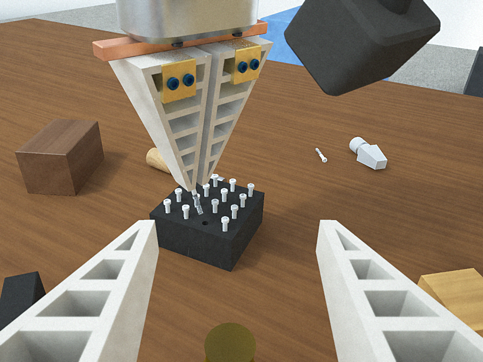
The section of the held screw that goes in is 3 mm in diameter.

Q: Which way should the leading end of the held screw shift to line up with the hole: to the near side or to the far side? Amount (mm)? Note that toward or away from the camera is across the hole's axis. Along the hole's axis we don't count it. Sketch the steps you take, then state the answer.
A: Tip at (200, 213), hole at (205, 223)
Gap along the axis ≈ 9.2 mm
Pushed straight in, it lands at (201, 225)
Its miss has a component of 2.0 px to the near side
Scale that way ≈ 1.03 px/mm
Offset = 2.0 / 1.03 = 1.9 mm
Answer: Far side, 1.9 mm

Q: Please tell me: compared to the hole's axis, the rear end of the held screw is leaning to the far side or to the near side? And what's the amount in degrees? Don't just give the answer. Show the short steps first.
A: Tip at (200, 213)
10 mm back along its center line: (196, 198)
If it were straight, that would be at (200, 200)
The difference has a component of 3.8 px to the far side
At about 0.97 px/mm, that's 3.8 / 0.97 = 3.9 mm
Its rear end leans asin(3.9 / 10) = 23° that way, so its tip points to the near side
Answer: Far side, 23 degrees

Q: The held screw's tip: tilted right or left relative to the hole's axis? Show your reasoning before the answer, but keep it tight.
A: Tip at (200, 213)
10 mm back along its center line: (196, 198)
If it were straight, that would be at (200, 200)
The difference has a component of 4.5 px left
At about 1.68 px/mm, that's 4.5 / 1.68 = 2.7 mm
Its rear end leans asin(2.7 / 10) = 16° that way, so its tip points right
Answer: Right

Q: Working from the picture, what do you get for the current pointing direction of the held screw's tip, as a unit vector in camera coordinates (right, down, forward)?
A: [0.27, 0.95, 0.17]

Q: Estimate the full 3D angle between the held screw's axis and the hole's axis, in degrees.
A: 28 degrees
